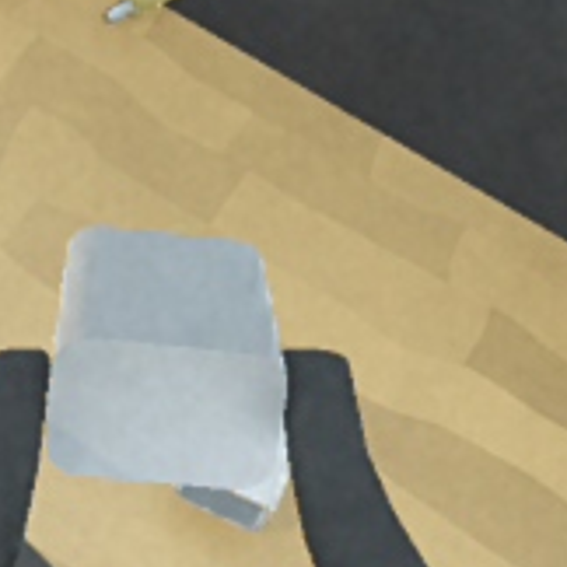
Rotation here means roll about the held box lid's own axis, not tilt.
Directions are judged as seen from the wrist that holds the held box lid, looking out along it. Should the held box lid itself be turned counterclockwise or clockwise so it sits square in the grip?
counterclockwise
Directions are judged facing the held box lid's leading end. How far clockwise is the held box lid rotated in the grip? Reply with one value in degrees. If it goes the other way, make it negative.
-7
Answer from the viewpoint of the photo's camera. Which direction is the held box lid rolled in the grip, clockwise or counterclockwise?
clockwise
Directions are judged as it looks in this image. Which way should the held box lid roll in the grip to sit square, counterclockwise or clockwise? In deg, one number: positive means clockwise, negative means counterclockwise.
-7
